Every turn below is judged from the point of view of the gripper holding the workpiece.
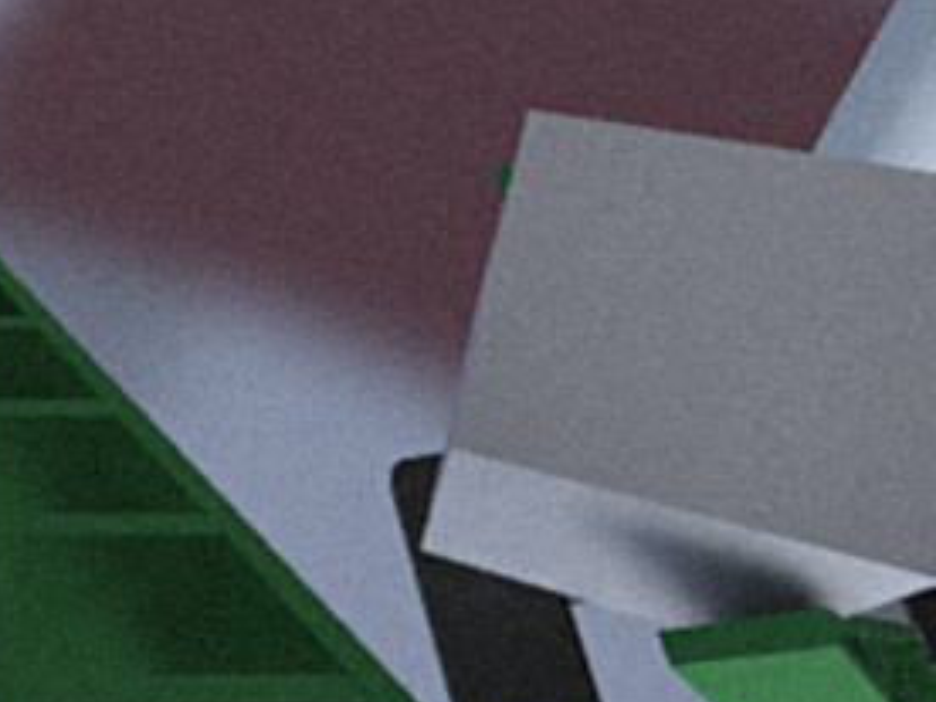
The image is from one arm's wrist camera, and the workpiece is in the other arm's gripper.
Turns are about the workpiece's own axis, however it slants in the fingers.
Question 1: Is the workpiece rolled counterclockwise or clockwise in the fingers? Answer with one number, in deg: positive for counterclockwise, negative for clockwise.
27
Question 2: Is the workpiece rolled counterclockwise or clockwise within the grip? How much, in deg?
Counterclockwise, 27°
